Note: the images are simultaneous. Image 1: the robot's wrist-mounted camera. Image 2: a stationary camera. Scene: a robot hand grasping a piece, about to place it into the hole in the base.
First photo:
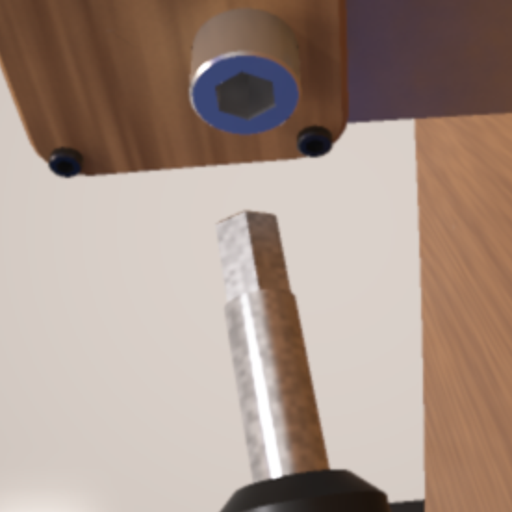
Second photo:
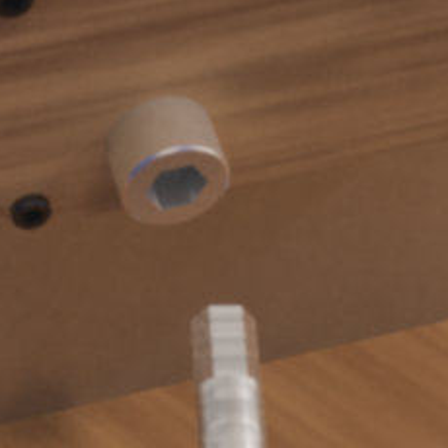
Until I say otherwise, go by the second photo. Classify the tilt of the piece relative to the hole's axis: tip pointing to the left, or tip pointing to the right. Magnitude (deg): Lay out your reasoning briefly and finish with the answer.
Tip at (222, 317)
10 mm back along its center line: (228, 391)
If it were straight, that would be at (246, 383)
The difference has a component of 19.6 px to the left
At about 8.41 px/mm, that's 19.6 / 8.41 = 2.3 mm
Its back end leans asin(2.3 / 10) = 13° that way, so its tip points to the right
Answer: 13° right

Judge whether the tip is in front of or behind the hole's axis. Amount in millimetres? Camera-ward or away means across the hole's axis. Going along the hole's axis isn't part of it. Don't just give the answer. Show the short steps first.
The second photo: tip at (222, 317), hole at (176, 187)
The first photo: tip at (245, 224), hole at (245, 96)
Let g be the gap along the axis, d the offset away from the second photo's camera, and s the offset to the right in the second photo
s ≈ -0.1 mm
In the second photo it looks 16.7 mm out along the axis: 0.77 g + 0.64 d = 16.7
In the first photo it looks 0.0 mm across the axis (right is positive): 0.95 d - 0.31 s = 0.0
Solving: g = 21.7 mm, d = 0.0 mm
Answer: 0.0 mm

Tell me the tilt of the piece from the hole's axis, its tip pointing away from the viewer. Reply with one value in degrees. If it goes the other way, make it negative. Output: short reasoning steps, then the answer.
If it were straight, the piece would be seen about 54° from end-on
It's seen about 59° from end-on
Its back end leans 59 - 54 = 5° away from the viewer, so its tip points toward the viewer
Answer: -5
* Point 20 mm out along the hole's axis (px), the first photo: (246, 211)
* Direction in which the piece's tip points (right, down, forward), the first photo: [-0.19, -0.87, 0.45]
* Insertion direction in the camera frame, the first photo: [-0.06, -0.77, 0.63]
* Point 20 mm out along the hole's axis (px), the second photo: (219, 306)
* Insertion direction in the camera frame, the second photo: [-0.25, -0.59, 0.76]
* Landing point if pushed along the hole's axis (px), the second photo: (176, 187)
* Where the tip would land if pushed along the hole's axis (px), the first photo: (245, 97)

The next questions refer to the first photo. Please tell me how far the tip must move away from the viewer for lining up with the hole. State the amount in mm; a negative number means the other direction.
-0.1

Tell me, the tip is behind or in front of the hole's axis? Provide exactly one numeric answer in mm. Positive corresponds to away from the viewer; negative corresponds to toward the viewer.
0.1
